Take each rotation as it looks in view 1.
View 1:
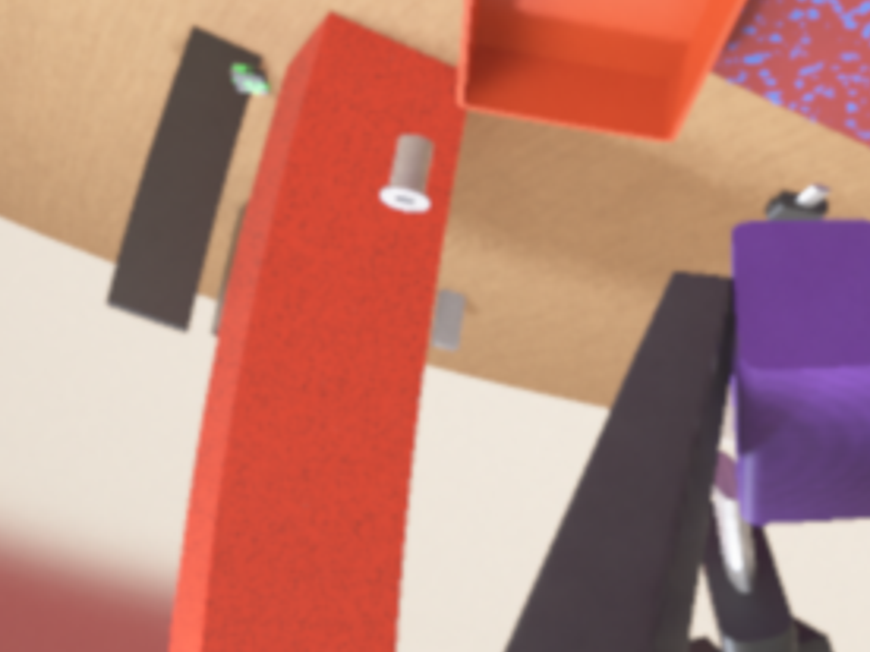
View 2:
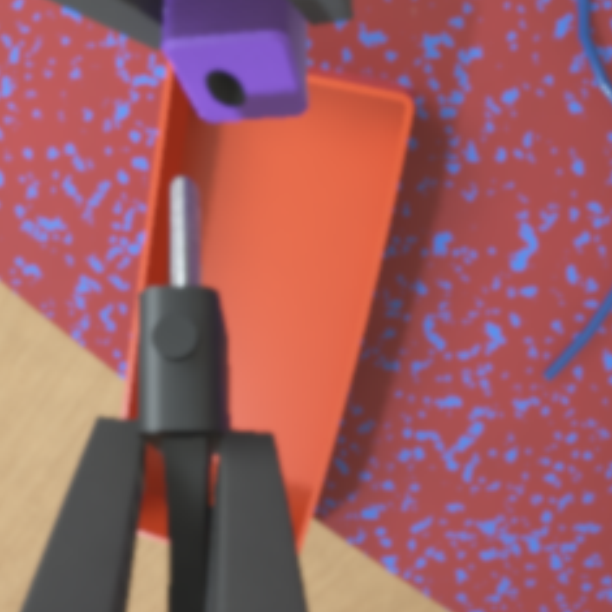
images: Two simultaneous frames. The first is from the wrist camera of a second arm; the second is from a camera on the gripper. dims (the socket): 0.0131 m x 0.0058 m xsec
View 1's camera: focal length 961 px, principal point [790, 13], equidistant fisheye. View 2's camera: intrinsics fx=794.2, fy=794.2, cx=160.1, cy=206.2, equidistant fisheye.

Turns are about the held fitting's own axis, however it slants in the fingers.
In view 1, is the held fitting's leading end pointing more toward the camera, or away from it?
Toward

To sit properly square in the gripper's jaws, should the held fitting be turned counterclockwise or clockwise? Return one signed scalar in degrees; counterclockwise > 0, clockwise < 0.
7
